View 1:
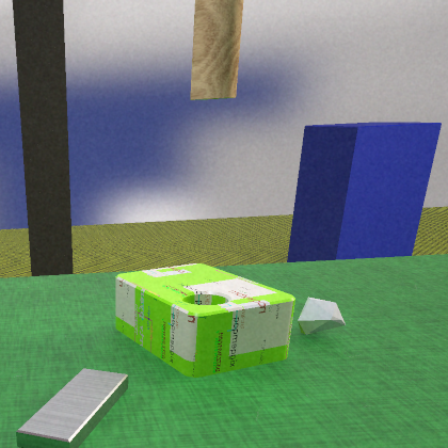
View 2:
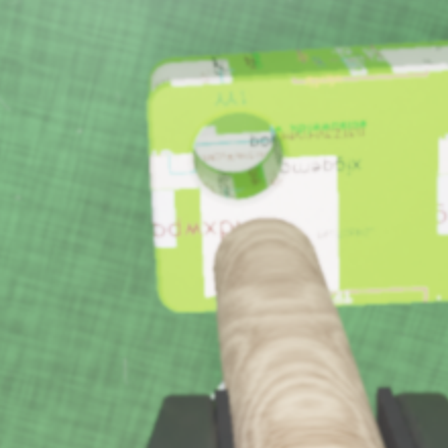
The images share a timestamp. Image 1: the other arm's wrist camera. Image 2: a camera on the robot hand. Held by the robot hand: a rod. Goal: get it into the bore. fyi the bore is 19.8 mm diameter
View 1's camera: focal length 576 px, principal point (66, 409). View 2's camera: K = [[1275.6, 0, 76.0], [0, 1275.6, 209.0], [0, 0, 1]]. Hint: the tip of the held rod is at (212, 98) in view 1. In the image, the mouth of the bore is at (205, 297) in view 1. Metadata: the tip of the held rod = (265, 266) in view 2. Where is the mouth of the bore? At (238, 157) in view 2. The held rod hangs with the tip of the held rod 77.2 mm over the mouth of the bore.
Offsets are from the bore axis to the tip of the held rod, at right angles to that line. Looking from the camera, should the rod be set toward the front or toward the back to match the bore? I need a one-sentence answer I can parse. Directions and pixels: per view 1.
It should be set toward the back.

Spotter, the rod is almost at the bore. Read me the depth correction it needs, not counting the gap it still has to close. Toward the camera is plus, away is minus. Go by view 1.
-1.4 mm

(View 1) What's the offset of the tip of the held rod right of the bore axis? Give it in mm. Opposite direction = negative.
-2.4

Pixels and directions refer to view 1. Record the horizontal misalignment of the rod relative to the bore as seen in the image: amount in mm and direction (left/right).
2.4 mm left
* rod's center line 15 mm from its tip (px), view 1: (215, 52)
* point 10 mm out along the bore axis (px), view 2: (240, 170)
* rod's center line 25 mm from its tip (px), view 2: (278, 327)
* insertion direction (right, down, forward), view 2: [0.07, -0.30, 0.95]
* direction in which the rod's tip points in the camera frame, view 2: [0.07, -0.30, 0.95]
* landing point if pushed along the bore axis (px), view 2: (238, 145)
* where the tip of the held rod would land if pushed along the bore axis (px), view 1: (200, 298)
